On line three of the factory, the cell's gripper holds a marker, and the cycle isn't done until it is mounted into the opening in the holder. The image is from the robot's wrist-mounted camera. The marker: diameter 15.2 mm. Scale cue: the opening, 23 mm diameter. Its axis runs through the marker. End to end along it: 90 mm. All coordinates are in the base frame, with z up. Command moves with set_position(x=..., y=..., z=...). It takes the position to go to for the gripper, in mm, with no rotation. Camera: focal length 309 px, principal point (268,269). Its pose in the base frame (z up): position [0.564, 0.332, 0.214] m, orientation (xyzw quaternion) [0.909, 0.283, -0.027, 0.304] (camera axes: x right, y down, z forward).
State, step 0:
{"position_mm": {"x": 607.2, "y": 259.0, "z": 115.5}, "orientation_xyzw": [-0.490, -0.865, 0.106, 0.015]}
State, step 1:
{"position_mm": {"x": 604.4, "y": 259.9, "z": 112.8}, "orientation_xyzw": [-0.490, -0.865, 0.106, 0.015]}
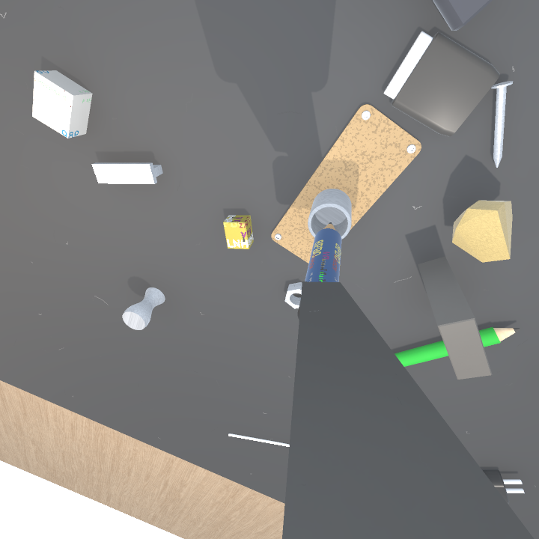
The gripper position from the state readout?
{"x": 604.4, "y": 259.9, "z": 112.8}

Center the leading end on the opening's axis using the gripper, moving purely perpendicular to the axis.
set_position(x=604.4, y=258.5, z=112.8)

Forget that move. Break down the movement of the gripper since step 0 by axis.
{"x": -2.8, "y": 0.9, "z": -2.7}
